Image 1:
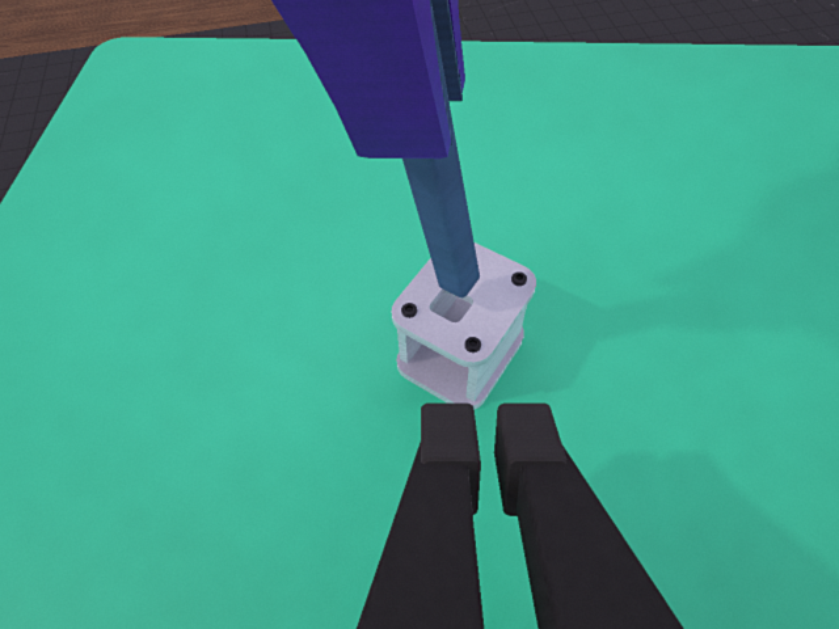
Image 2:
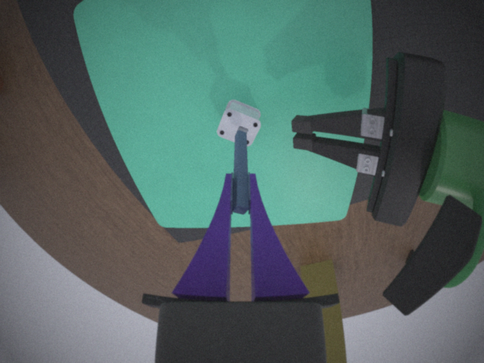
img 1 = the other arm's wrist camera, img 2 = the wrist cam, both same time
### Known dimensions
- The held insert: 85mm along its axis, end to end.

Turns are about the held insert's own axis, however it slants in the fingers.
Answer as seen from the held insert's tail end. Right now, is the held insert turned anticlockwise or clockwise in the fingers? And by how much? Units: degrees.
clockwise, 24 degrees
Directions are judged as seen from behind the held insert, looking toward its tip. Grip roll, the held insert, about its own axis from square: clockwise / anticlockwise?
clockwise
